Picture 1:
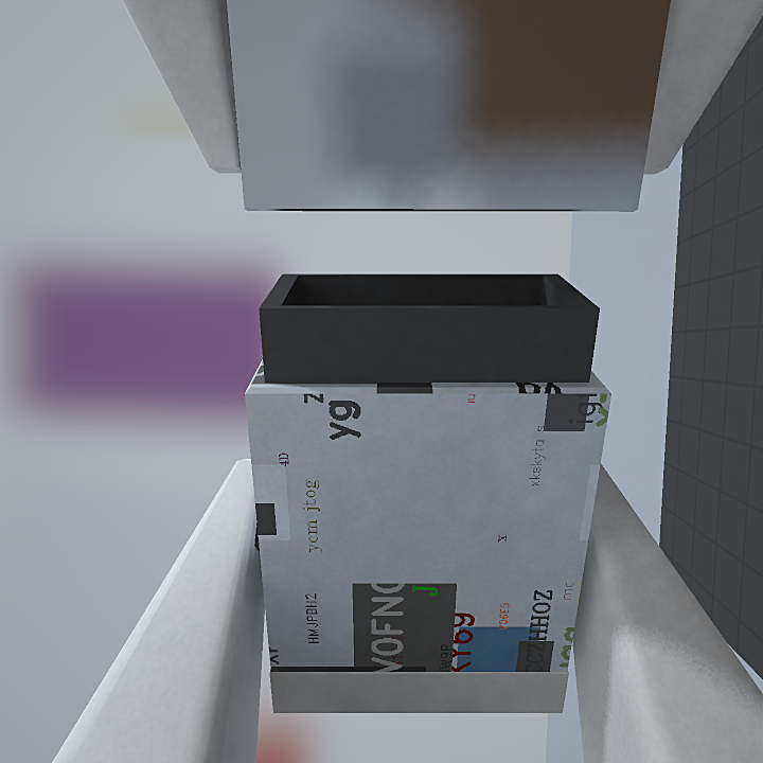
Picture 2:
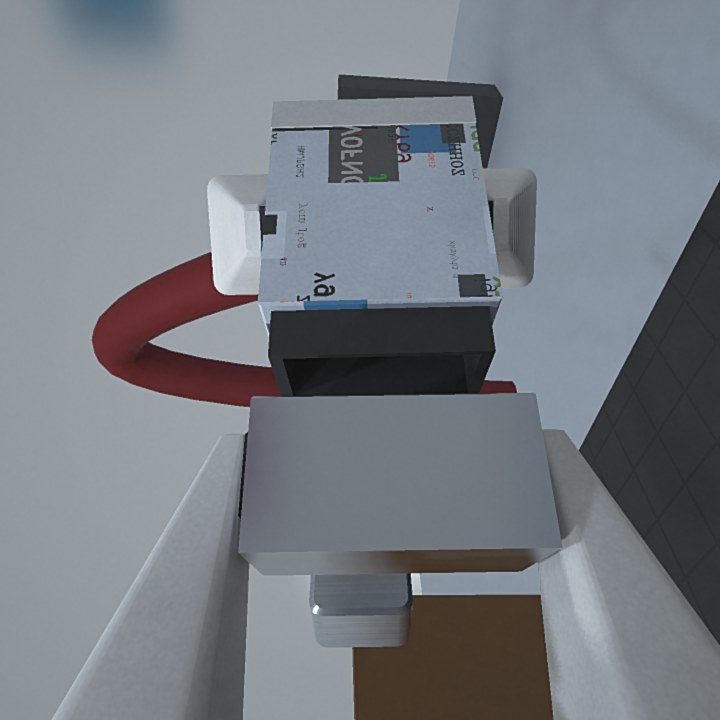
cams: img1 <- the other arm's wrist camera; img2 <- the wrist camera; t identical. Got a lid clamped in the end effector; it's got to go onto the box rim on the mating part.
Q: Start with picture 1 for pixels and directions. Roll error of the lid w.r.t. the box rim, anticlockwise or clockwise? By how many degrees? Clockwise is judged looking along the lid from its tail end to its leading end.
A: 1° clockwise
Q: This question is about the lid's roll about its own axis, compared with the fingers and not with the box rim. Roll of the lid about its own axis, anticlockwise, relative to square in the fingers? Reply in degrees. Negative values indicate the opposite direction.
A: 0
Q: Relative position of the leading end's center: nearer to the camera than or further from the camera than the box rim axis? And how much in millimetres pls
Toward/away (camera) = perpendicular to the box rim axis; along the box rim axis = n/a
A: 4.5 mm further
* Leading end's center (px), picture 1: (433, 200)
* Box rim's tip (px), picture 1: (424, 289)
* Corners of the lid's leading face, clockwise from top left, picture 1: (244, 211), (279, 191), (579, 192), (637, 212)
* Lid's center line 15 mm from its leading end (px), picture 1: (437, 77)
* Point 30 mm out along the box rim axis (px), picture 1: (431, 37)
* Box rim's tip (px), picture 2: (380, 376)
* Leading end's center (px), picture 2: (390, 421)
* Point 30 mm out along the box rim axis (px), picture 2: (386, 533)
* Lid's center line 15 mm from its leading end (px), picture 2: (393, 504)
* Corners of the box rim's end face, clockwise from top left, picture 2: (267, 356), (495, 351), (478, 394), (282, 398)
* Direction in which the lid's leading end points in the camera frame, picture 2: [-0.01, -0.88, 0.47]
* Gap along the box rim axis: 11.2 mm
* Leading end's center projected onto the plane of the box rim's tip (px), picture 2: (387, 366)
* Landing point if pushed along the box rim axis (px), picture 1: (431, 281)
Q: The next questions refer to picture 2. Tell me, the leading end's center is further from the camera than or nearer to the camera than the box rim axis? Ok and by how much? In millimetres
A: 4.3 mm nearer
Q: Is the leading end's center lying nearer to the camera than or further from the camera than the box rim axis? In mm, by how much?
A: 4.3 mm nearer
